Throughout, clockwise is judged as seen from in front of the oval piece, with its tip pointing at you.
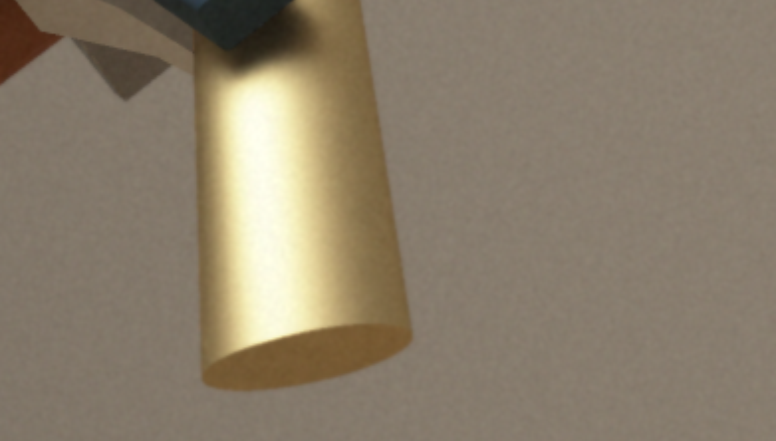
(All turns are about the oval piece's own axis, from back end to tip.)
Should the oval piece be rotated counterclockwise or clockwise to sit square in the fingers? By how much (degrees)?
counterclockwise, 16 deg
